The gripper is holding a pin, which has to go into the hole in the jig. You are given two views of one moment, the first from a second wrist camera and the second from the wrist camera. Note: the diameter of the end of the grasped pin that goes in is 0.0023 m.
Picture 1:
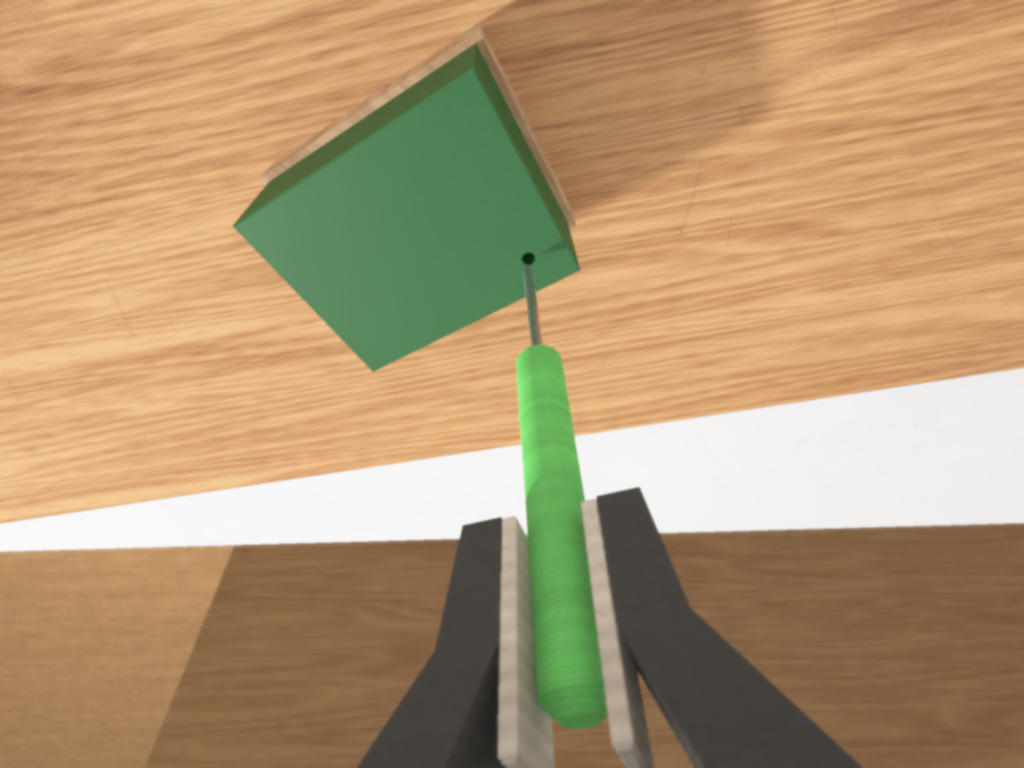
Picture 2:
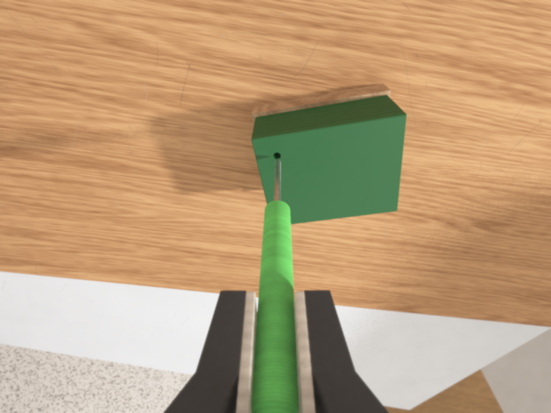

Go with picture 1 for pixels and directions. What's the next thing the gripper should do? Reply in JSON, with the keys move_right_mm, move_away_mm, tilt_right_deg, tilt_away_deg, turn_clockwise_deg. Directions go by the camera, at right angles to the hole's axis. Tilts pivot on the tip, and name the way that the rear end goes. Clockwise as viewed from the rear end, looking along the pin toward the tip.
{"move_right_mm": 0.4, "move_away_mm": -0.2, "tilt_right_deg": 0, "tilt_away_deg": 0, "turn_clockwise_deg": 0}
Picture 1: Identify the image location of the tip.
[527, 264]
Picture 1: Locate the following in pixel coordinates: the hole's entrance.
[528, 258]
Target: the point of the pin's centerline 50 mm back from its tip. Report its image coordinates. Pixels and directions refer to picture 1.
[544, 414]
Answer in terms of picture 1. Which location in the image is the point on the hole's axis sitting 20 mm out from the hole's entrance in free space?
[534, 304]
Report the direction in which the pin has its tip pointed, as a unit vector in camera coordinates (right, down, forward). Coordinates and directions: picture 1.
[-0.04, -0.66, 0.75]
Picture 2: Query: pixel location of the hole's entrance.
[277, 156]
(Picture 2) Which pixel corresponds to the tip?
[278, 158]
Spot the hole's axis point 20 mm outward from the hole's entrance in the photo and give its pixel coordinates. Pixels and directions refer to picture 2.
[276, 180]
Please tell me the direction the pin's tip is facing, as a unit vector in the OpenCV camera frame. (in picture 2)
[0.01, -0.60, 0.80]
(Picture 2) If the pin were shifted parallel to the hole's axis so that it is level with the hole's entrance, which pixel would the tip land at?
[278, 155]
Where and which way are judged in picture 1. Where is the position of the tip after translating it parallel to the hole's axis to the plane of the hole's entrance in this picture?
[526, 259]
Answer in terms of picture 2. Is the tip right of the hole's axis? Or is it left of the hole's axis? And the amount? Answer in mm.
0 mm
